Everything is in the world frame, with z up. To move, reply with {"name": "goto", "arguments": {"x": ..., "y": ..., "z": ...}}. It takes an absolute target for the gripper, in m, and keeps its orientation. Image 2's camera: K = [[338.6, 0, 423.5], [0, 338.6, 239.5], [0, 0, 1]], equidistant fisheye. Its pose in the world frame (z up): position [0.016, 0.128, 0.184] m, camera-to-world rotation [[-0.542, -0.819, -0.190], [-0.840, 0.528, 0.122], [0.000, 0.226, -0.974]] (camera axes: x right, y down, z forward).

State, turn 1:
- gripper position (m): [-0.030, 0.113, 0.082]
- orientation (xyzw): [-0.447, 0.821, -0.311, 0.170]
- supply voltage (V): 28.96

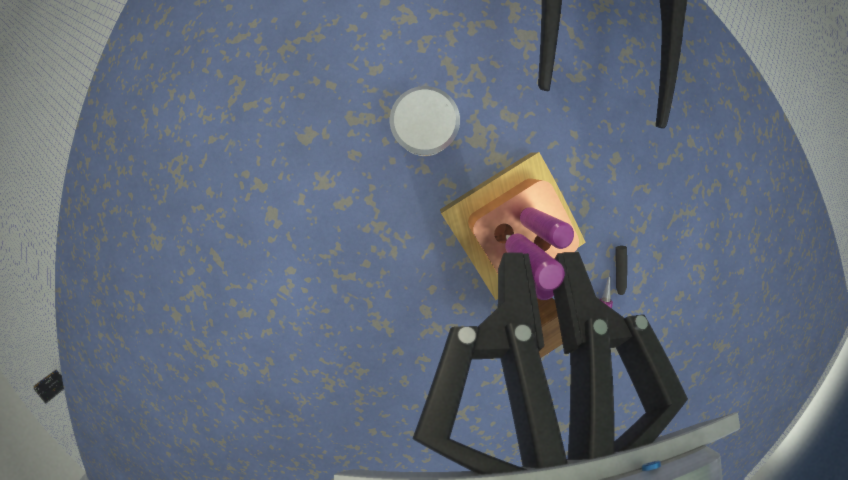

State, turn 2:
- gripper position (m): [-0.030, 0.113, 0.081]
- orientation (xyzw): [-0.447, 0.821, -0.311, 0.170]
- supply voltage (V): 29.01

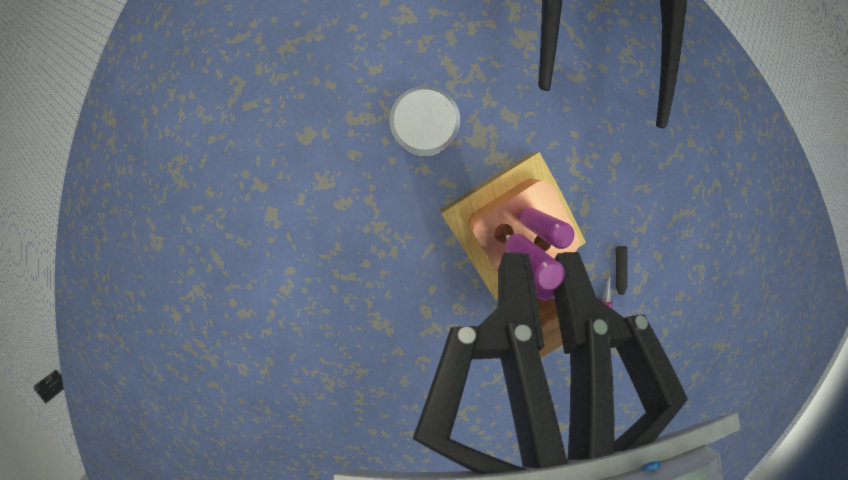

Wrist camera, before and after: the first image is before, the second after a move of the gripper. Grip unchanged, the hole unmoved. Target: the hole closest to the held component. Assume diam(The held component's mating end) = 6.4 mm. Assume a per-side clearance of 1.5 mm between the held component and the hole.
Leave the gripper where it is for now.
{"name": "goto", "arguments": {"x": -0.030, "y": 0.113, "z": 0.081}}
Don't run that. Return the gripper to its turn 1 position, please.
{"name": "goto", "arguments": {"x": -0.030, "y": 0.113, "z": 0.082}}
